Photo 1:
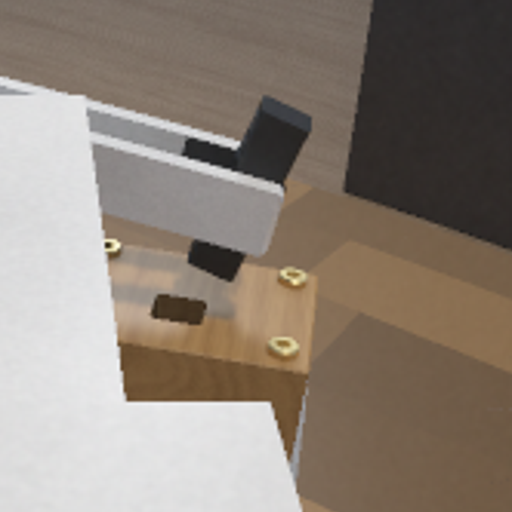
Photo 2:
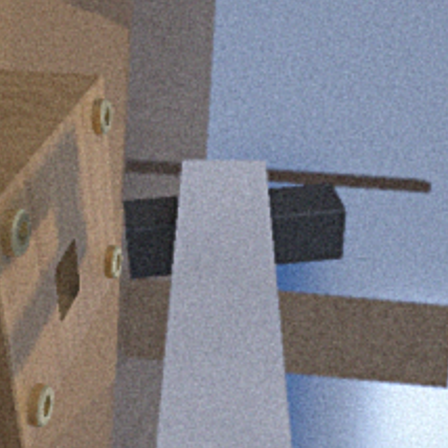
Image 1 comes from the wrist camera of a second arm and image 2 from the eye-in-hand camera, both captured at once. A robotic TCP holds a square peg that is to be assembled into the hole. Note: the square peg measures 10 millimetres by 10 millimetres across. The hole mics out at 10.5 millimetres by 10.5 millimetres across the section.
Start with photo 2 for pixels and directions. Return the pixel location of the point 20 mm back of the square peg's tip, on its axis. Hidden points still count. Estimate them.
x=247, y=228
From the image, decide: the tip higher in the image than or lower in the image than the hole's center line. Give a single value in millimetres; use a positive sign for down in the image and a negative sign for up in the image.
-7.3
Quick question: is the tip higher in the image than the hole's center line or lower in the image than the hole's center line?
higher
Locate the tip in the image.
x=126, y=239
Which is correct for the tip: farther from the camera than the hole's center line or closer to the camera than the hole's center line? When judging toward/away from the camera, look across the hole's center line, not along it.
farther
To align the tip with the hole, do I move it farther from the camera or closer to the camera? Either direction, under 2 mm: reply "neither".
neither
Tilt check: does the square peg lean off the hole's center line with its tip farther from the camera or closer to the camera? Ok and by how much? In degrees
14 degrees closer
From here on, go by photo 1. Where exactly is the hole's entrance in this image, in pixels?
x=178, y=309
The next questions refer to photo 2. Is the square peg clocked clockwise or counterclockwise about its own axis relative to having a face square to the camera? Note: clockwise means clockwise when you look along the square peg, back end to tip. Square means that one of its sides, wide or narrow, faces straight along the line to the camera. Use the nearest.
counterclockwise
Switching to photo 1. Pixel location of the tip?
x=211, y=262
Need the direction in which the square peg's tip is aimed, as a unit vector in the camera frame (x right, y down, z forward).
[-0.33, 0.77, 0.55]
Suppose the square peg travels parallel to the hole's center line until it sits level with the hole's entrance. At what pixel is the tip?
x=206, y=300
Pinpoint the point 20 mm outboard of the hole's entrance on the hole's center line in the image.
x=189, y=219
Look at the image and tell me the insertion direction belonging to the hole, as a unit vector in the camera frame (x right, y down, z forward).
[-0.04, 0.85, 0.52]
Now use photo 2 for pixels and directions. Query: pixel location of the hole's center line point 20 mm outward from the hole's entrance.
x=189, y=290
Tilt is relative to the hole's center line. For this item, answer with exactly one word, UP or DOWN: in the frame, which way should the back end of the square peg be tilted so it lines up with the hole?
DOWN
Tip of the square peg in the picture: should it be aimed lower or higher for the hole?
higher
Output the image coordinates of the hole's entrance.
x=68, y=280
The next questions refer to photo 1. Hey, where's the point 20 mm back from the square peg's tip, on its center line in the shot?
x=253, y=179
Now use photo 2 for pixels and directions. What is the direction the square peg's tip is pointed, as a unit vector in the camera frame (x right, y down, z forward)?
[-0.99, 0.09, -0.13]
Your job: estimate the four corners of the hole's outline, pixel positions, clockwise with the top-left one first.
x=75, y=235, x=80, y=289, x=60, y=325, x=54, y=270
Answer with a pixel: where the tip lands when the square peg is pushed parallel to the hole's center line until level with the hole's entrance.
x=74, y=235
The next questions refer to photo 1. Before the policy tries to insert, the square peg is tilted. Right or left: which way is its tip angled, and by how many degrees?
Left, 18 degrees
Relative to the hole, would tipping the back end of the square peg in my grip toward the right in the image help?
No
